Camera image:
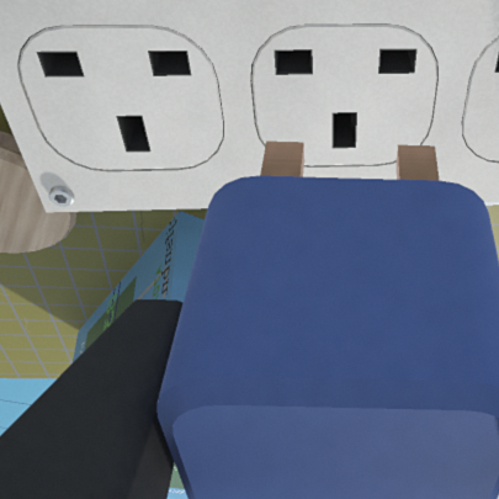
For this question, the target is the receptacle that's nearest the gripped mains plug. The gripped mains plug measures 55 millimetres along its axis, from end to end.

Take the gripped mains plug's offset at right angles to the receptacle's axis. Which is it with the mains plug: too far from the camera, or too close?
Too close to the camera, 2.7 mm.

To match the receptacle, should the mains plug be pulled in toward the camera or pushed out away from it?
Pushed out

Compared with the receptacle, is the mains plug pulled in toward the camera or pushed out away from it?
Pulled in

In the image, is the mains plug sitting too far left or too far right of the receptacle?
Left

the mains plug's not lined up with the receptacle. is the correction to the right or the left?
to the right

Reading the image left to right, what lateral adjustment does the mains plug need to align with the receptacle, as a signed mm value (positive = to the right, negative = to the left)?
+1.2 mm

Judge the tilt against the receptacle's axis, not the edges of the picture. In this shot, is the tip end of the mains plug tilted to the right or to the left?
It's tilted to the right.

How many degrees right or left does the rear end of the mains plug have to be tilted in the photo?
5° right.
